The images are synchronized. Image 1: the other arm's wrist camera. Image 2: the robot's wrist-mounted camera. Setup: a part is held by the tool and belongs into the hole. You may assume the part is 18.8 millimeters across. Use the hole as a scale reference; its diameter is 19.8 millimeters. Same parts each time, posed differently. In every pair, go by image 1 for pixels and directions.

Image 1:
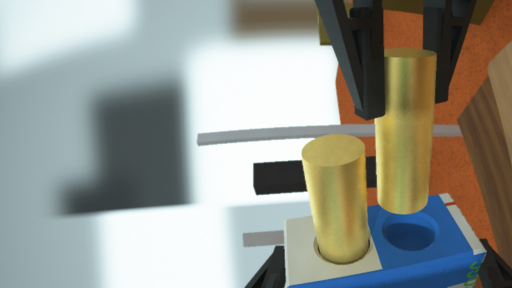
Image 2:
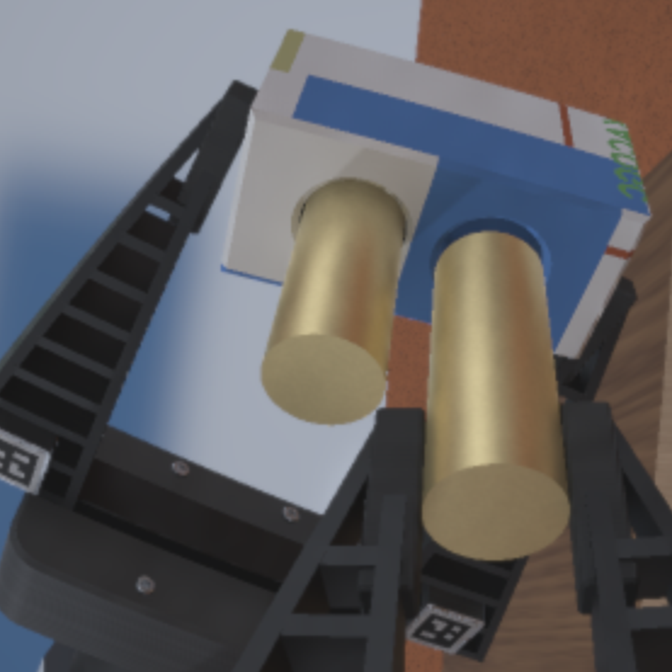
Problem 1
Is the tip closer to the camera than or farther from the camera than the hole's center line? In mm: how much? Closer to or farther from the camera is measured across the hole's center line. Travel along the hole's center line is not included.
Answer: 4 mm farther
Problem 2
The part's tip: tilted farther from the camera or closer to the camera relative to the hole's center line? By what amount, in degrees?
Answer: 3° closer
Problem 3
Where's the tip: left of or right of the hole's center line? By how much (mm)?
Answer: 4 mm left
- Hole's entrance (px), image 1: (410, 229)

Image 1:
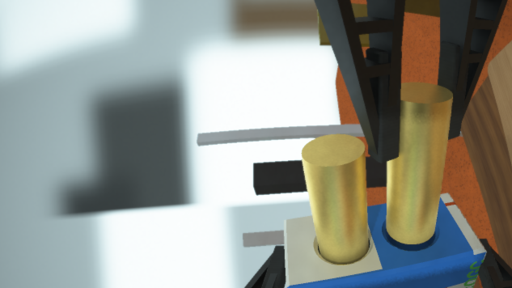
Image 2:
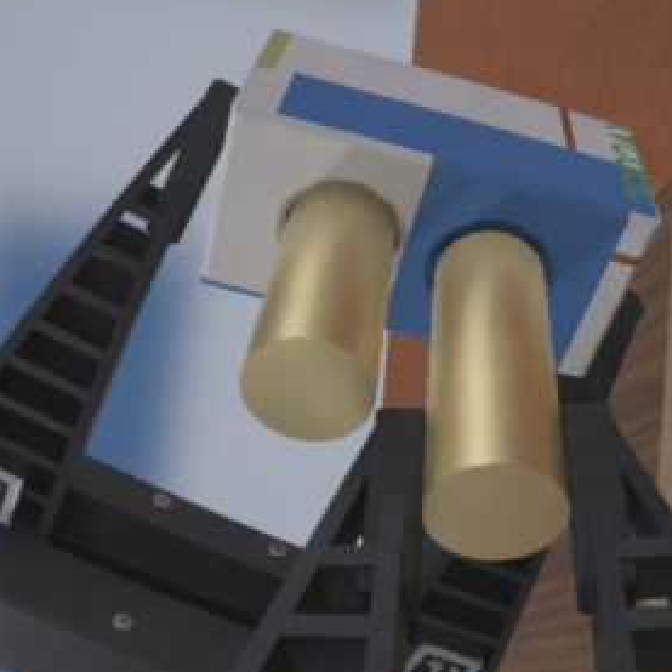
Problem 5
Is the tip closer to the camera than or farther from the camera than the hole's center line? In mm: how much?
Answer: 0 mm
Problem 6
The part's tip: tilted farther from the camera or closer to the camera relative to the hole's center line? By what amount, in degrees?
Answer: 0°
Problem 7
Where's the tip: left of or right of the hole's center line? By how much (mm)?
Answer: 0 mm
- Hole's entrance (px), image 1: (410, 229)

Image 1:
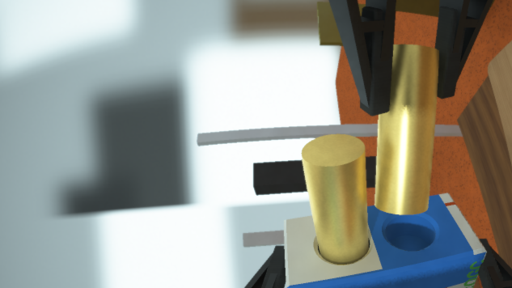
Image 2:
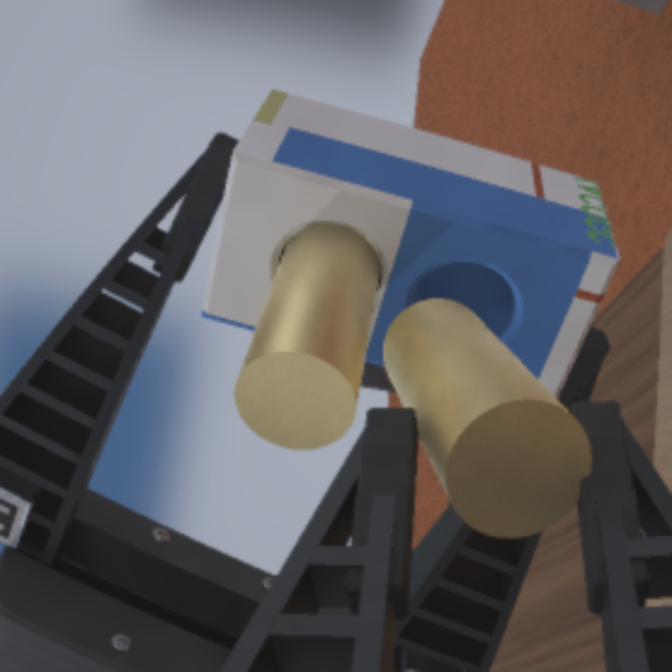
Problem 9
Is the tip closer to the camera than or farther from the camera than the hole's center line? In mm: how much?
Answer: 3 mm closer
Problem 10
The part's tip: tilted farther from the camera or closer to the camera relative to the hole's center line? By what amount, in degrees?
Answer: 22° closer
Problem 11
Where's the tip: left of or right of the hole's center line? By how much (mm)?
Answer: 4 mm left
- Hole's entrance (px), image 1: (410, 229)

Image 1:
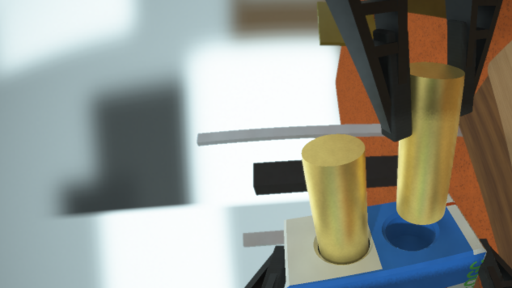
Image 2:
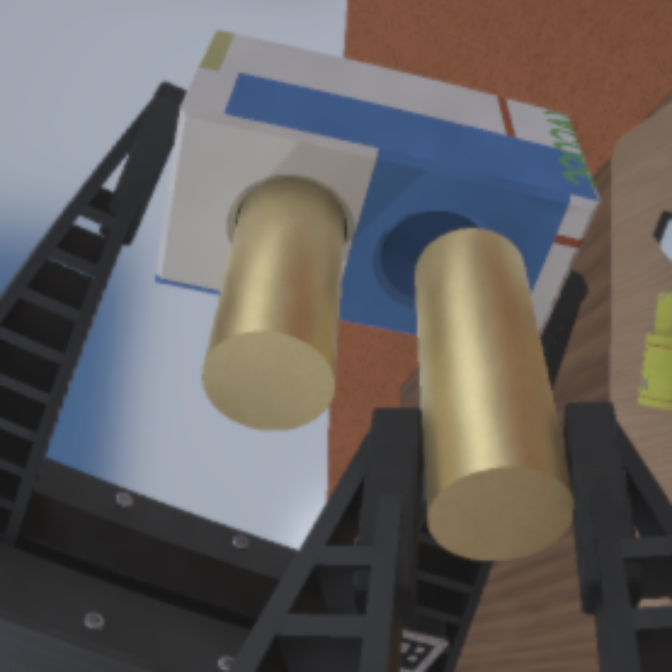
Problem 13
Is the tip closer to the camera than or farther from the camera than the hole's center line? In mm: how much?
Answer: 5 mm farther
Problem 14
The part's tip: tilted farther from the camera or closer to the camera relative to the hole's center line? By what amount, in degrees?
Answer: 0°
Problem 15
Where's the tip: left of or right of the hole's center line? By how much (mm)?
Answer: 3 mm right
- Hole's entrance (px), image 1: (410, 229)

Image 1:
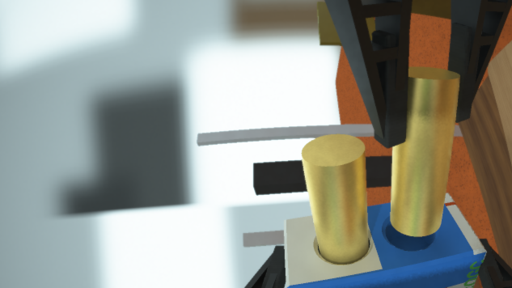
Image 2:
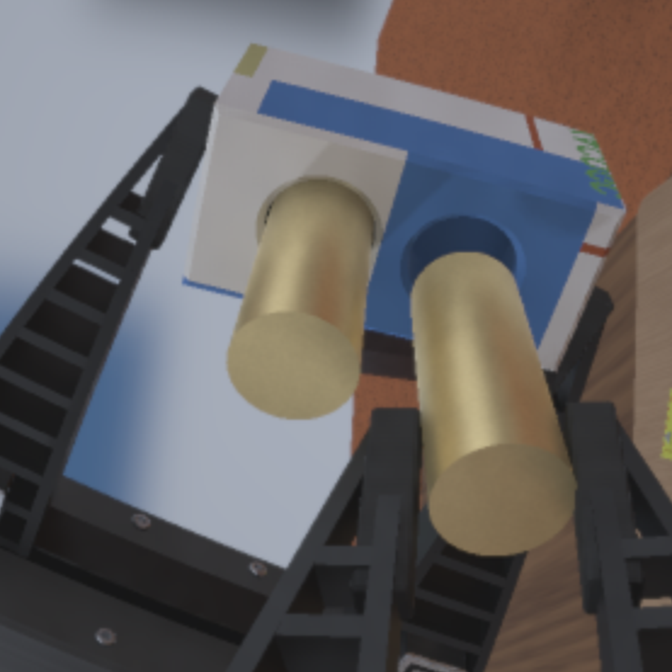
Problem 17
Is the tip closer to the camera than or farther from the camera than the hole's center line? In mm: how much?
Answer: 2 mm closer
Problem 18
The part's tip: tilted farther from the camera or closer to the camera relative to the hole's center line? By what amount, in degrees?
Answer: 5° closer
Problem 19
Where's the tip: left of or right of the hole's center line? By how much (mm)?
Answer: 1 mm right
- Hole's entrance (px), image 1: (410, 229)
